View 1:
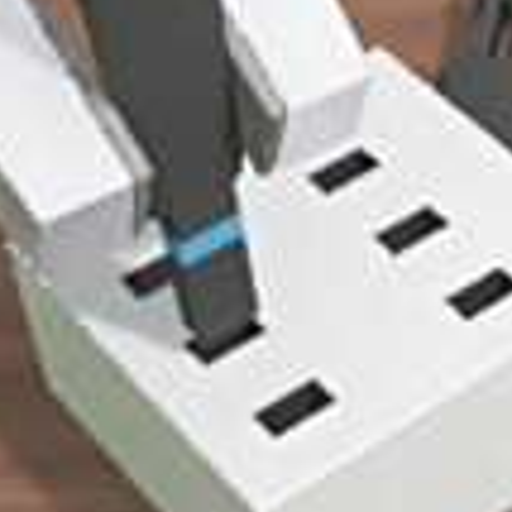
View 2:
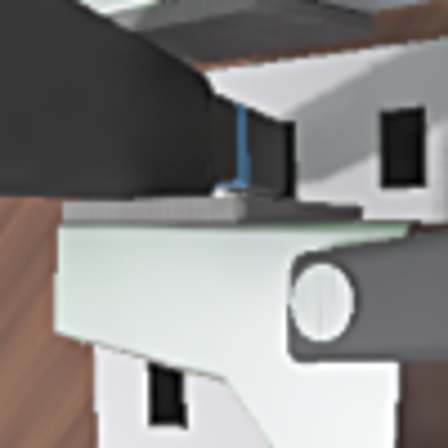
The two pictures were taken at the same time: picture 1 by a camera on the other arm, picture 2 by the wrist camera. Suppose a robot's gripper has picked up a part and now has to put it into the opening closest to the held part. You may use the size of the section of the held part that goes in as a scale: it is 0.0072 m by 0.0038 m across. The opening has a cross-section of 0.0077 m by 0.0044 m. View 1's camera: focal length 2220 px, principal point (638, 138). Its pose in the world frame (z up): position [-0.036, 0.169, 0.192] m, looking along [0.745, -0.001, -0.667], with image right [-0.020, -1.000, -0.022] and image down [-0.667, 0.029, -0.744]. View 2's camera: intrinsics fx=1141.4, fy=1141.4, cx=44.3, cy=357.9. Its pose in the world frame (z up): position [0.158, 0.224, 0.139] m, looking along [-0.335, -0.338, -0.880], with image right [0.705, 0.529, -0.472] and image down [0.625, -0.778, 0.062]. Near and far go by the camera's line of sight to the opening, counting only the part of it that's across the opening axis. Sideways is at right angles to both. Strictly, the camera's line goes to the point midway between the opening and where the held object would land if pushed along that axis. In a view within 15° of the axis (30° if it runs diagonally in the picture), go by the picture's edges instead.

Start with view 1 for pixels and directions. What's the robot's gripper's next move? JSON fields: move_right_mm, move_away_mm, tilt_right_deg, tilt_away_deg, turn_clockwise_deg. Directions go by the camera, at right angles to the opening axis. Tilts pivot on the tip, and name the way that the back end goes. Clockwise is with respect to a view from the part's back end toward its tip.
{"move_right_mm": -0.1, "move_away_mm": 0.0, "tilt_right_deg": 0, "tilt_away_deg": 0, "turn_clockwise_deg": 0}
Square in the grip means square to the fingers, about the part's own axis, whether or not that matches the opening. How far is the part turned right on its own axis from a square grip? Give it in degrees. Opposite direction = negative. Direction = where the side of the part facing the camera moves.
5
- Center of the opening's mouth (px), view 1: (225, 337)
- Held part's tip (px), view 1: (222, 320)
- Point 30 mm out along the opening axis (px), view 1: (179, 121)
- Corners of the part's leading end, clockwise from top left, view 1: (182, 326), (241, 293), (261, 313), (202, 347)
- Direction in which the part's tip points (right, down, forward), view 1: [0.02, 0.74, 0.67]
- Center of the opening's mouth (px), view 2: (274, 161)
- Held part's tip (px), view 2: (266, 159)
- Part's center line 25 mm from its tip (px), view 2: (172, 129)
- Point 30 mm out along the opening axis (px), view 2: (164, 127)
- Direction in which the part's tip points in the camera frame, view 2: [0.48, -0.06, 0.88]
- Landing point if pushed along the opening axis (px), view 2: (274, 161)
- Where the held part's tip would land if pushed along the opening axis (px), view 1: (226, 337)
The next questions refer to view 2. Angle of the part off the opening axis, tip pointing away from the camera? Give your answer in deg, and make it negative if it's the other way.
0
